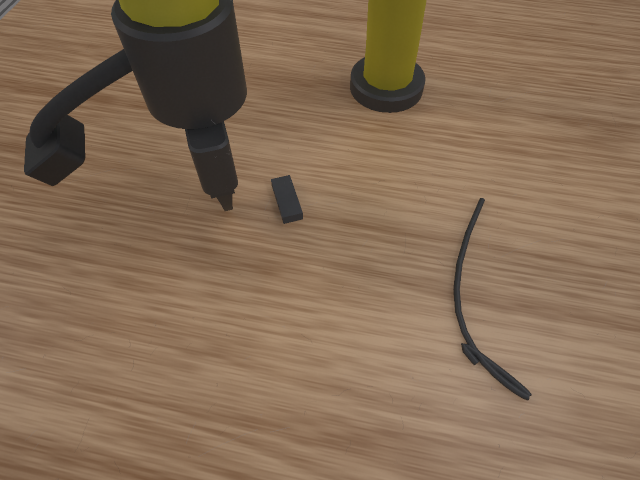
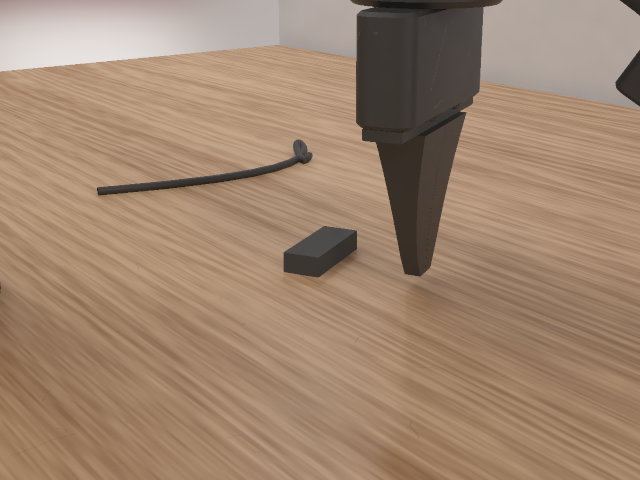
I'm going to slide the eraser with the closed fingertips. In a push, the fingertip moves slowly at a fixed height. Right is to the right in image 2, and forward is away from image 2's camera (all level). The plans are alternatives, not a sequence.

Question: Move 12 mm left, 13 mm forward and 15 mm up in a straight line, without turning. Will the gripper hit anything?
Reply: No

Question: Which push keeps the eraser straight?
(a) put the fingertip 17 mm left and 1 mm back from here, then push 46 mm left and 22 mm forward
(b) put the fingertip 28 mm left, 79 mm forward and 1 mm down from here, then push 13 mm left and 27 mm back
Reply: (b)

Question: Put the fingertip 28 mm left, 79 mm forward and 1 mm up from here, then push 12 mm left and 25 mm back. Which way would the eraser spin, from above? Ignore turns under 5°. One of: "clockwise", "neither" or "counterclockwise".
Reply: neither
